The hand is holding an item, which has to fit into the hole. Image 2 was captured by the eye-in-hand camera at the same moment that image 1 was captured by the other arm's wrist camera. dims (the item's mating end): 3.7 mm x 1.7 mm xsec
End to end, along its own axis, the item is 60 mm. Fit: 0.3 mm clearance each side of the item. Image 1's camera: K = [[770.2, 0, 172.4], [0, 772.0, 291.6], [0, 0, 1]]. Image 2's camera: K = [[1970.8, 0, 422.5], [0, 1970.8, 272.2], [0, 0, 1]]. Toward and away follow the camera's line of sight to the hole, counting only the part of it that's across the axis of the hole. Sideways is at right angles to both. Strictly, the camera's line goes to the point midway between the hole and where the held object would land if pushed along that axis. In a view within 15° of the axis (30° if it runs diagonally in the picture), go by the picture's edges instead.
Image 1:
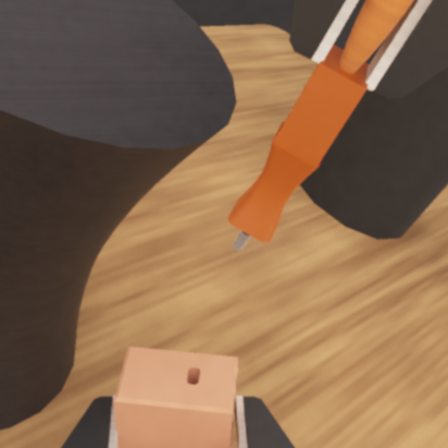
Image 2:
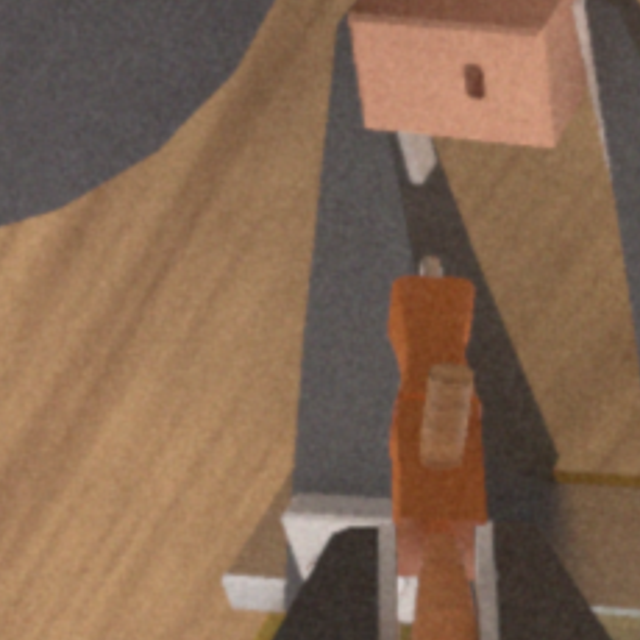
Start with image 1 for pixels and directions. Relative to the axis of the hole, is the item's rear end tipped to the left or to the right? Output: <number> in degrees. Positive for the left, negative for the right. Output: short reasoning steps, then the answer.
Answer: Tip at (239, 243)
30 mm back along its center line: (336, 84)
If it were straight, that would be at (252, 57)
The difference has a component of 84.7 px to the right
At about 7.84 px/mm, that's 84.7 / 7.84 = 10.8 mm
Its rear end leans asin(10.8 / 30) = 21° that way, so its tip points to the left
Answer: -21
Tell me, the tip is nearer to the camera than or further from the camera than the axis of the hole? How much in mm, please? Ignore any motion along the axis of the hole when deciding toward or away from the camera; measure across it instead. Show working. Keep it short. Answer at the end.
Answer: Image 1: tip at (239, 243), hole at (193, 375)
Image 2: tip at (429, 271), hole at (474, 81)
Let g be the gap along the axis, d the offset away from image 1's camera, and s the offset to the right in image 1
s ≈ 6.7 mm
In image 1 it looks 20.5 mm out along the axis: 0.69 g + 0.73 d - 0.03 s = 20.5
In image 2 it looks 16.3 mm out along the axis: 0.61 g - 0.63 d - 0.48 s = 16.3
Solving: g = 31.0 mm, d = -1.0 mm
Answer: nearer, 1.0 mm
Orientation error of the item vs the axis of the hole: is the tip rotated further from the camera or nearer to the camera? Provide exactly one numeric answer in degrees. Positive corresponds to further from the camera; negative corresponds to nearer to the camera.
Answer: +6
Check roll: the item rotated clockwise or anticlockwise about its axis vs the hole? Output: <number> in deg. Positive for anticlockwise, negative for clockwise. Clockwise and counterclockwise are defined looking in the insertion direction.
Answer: -12
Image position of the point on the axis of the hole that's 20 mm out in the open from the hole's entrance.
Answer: (195, 292)
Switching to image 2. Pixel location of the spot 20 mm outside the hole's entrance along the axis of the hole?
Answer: (403, 190)
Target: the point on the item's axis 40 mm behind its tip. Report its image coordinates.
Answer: (441, 621)
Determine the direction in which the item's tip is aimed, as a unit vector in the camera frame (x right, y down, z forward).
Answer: [-0.02, -0.64, 0.77]
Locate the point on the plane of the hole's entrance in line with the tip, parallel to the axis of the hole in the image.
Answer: (537, 91)
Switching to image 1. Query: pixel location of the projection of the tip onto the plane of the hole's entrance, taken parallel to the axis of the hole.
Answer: (230, 381)
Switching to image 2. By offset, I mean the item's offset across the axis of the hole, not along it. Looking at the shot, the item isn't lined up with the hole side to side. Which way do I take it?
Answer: Left
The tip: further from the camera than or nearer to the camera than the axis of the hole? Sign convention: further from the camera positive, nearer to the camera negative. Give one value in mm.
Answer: -3.2
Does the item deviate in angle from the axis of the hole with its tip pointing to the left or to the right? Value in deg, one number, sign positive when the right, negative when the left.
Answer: -20
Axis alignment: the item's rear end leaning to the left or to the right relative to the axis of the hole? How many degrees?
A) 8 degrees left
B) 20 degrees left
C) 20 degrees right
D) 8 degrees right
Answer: C
